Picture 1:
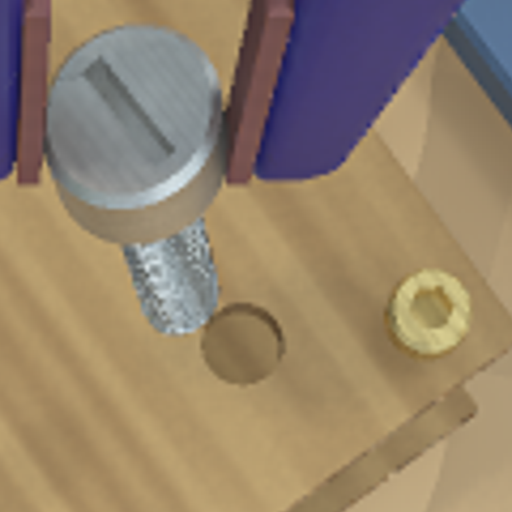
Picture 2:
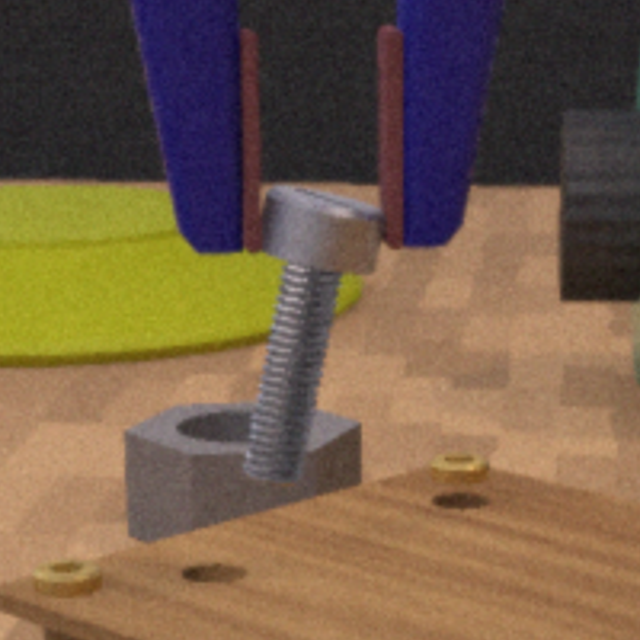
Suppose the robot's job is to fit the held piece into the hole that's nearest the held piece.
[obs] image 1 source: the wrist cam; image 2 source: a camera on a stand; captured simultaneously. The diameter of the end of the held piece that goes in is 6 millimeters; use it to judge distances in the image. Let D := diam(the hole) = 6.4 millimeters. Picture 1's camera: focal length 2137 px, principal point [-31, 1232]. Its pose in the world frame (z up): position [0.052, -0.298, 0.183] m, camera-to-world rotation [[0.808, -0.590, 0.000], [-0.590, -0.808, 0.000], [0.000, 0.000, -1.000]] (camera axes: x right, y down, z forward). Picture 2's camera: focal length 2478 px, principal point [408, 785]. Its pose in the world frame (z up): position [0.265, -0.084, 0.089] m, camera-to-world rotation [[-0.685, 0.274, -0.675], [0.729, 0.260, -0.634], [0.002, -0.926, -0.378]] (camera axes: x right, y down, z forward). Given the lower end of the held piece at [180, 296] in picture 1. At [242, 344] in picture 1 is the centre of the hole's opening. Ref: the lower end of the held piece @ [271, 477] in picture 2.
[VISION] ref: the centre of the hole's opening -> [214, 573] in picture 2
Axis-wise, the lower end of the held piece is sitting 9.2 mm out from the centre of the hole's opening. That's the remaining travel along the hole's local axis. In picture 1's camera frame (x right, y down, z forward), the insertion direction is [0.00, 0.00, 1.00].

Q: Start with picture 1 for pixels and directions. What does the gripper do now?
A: Tilt the held piece's tail end 12 degrees right and 3 degrees away from the camera, pivoting on its bottom. Move the held piece 5 mm right and 2 mm away from the camera. Then slide it straight in.
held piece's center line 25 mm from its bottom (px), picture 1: [132, 125]
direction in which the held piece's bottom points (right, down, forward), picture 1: [0.21, 0.00, 0.98]
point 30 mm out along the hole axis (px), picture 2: [205, 262]
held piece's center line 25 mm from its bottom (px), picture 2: [323, 218]
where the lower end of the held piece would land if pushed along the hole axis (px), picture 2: [273, 569]
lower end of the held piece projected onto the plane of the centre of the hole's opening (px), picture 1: [168, 348]
